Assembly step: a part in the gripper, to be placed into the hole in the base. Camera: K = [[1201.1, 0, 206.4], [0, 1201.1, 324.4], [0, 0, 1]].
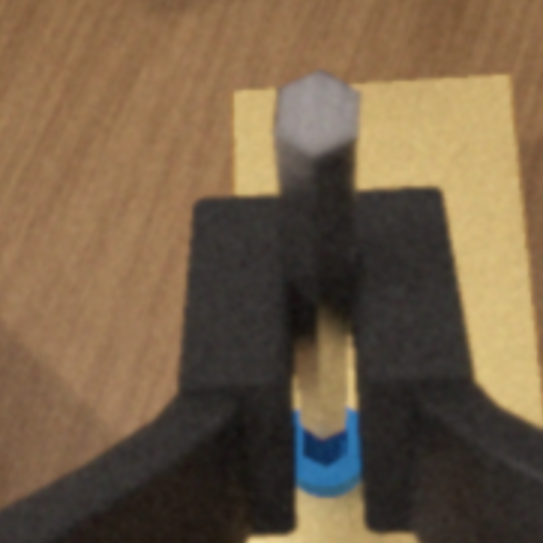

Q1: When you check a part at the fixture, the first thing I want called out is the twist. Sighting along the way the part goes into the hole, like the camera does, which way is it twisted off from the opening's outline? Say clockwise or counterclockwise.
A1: clockwise
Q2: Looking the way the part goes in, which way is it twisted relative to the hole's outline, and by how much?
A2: Clockwise, 7°
